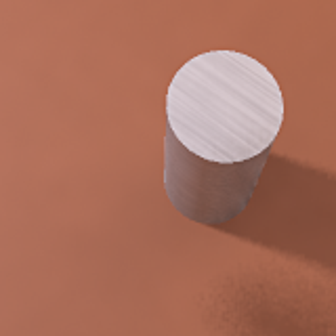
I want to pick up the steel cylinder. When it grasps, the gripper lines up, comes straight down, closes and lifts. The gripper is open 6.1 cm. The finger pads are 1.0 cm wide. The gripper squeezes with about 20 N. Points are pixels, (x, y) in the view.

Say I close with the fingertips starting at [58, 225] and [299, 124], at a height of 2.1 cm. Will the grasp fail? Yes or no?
No
